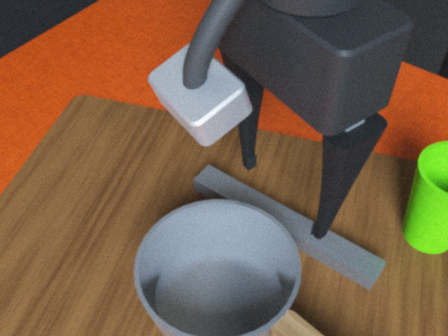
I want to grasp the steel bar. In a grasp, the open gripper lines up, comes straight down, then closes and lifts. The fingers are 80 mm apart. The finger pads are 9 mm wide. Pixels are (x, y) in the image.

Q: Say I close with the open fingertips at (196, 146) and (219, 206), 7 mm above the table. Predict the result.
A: It slips out as the fingers close.
